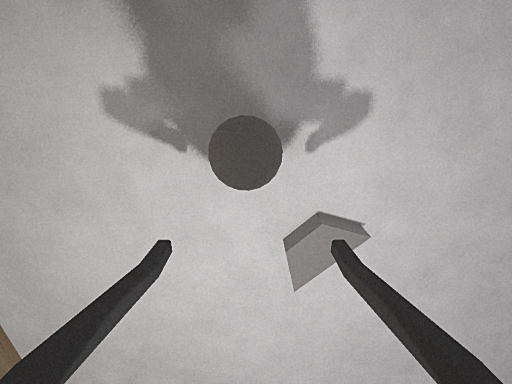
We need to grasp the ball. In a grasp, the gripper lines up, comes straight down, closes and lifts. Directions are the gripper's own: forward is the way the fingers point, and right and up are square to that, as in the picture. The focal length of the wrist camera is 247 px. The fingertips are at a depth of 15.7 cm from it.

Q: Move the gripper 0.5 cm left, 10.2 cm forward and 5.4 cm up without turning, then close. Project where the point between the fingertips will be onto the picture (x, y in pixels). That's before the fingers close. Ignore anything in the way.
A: (246, 135)

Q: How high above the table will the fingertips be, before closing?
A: 4.6 cm

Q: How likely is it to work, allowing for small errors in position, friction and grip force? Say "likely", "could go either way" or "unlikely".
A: could go either way
